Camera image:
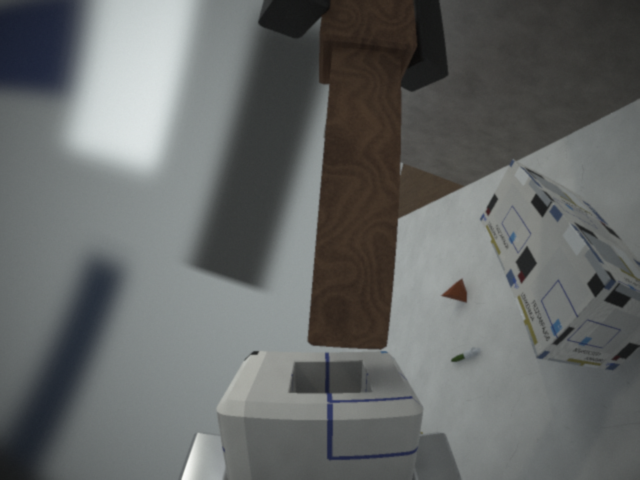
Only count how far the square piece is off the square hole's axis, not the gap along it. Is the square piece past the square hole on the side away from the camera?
No

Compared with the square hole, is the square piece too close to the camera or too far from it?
Too close

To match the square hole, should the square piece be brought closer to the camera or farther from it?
Farther

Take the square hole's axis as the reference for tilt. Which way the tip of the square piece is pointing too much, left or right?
It points too much to the left.

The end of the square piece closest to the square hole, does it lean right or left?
It leans left.

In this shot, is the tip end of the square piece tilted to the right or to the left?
It's tilted to the left.

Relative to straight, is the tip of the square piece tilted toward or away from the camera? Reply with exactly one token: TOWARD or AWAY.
TOWARD

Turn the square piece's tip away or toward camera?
away

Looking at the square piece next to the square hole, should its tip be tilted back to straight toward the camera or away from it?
Its tip should be tilted back away from the camera.

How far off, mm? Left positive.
-3.1 mm

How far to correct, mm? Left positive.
3.1 mm
